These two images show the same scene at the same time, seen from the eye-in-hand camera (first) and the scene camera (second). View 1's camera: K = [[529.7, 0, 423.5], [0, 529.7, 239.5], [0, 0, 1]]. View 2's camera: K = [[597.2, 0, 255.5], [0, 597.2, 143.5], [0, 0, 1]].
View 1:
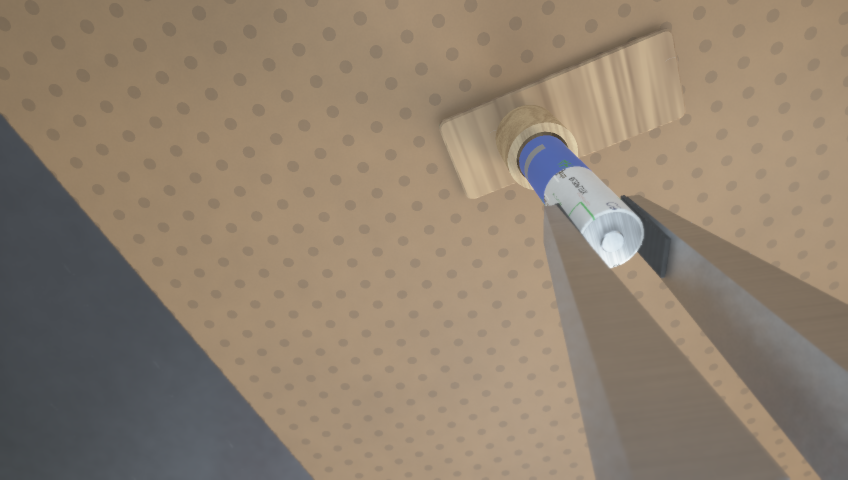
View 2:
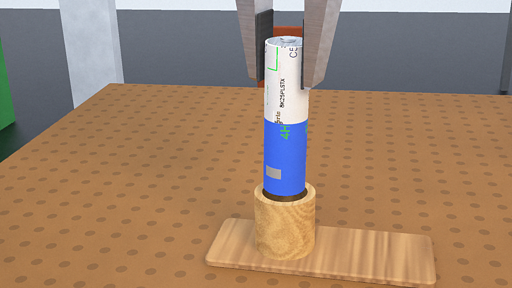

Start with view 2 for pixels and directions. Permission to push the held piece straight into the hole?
Yes. It's lined up and straight, so guide it straight in.
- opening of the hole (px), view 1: (542, 157)
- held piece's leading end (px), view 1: (542, 158)
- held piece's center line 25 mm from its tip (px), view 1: (563, 183)
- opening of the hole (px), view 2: (284, 191)
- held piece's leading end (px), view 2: (284, 186)
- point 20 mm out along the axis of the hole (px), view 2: (284, 149)
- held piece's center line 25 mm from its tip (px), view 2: (285, 134)
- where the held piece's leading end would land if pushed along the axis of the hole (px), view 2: (284, 190)
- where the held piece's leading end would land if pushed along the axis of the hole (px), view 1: (541, 157)
